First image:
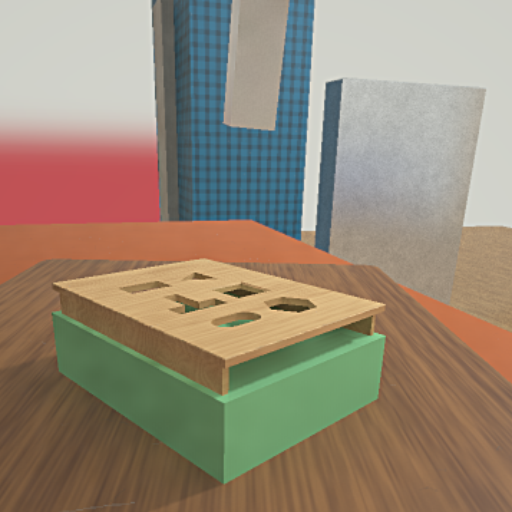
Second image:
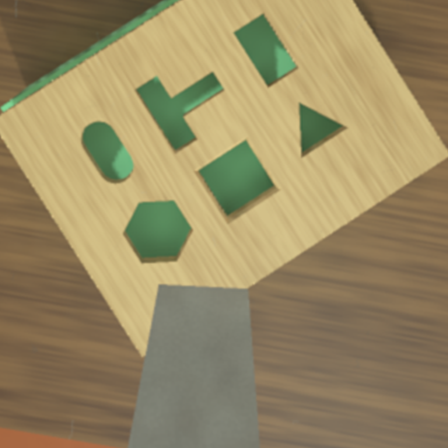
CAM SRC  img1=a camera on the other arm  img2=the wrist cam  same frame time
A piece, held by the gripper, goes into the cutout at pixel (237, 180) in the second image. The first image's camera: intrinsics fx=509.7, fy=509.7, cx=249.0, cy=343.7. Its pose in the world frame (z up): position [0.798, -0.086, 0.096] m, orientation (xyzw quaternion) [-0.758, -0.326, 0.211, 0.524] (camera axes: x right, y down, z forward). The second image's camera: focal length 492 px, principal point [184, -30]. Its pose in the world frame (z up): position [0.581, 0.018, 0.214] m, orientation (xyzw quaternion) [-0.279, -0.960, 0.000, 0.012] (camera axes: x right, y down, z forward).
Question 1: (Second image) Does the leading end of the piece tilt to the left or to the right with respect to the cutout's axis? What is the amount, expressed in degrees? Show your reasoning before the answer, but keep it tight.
Leading end at [203, 329]
20 mm back along its center line: [198, 415]
If it were straight, that would be at [209, 408]
The difference has a component of 11.9 px to the left
At about 5.54 px/mm, that's 11.9 / 5.54 = 2.1 mm
Its rear end leans asin(2.1 / 20) = 6° that way, so its leading end points to the right
So: Right, 6°

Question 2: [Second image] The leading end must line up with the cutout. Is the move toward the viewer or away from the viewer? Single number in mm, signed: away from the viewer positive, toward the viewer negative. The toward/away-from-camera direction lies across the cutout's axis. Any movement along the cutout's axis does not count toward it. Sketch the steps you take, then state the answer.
The second image: leading end at [203, 329], cutout at [237, 180]
The first image: leading end at [248, 126], cutout at [239, 289]
Let g be the gap along the axis, d the offset away from the second image's camera, and s the offset to the right in the second image
s ≈ -17.5 mm
In the second image it looks 26.7 mm out along the axis: 0.4 g + 0.91 d + 0.1 s = 26.7
In the first image it looks 73.1 mm out along the axis: 0.97 g + 0.1 d + 0.24 s = 73.1
Solving: g = 80.1 mm, d = -3.9 mm
So: 3.9

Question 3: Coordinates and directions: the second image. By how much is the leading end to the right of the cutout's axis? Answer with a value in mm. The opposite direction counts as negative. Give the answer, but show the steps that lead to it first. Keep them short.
Leading end at [203, 329], cutout at [237, 180]
Gap along the axis ≈ 80.5 mm
Pushed straight in, it lands at [190, 178]
Its miss has a component of 45.5 px to the left
Scale that way ≈ 2.59 px/mm
Offset = 45.5 / 2.59 = 17.6 mm
So: -17.6

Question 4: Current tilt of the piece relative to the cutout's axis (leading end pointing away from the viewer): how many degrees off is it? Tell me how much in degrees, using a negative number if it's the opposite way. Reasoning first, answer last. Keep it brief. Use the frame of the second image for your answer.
If it were straight, the piece would be seen about 36° from end-on
It's seen about 39° from end-on
Its rear end leans 39 - 36 = 3° away from the viewer, so its leading end points toward the viewer
So: -3

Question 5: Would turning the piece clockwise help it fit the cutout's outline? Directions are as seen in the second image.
No.
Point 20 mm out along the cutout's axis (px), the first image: [240, 252]
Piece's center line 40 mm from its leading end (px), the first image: [257, 23]
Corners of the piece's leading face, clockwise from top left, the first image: [223, 123], [264, 127], [274, 130], [230, 126]
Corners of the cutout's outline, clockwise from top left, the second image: [197, 171], [246, 140], [277, 188], [228, 220]
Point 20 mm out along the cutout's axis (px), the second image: [244, 204]
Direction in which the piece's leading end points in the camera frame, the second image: [0.08, -0.05, 1.00]
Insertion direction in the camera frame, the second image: [-0.02, 0.01, 1.00]
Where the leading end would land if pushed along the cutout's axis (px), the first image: [244, 298]

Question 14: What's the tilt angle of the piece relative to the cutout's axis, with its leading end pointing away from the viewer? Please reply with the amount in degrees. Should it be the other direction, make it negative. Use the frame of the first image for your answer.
5

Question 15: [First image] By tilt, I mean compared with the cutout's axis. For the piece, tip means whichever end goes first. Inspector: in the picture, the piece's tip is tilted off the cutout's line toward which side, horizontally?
Left

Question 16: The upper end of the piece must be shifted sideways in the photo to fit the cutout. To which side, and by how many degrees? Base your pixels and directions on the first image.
Left, 4°
